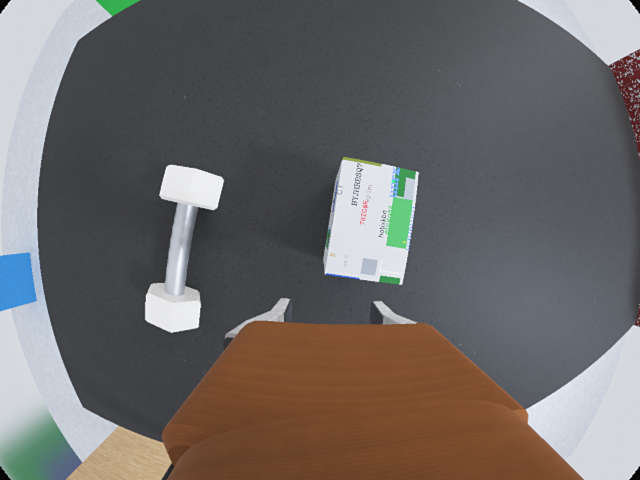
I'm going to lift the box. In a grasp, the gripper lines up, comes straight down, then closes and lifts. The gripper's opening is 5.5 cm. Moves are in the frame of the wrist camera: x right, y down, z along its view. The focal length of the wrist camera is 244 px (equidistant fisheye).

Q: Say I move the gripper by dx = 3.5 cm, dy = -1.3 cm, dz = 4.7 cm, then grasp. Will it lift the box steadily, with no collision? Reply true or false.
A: false
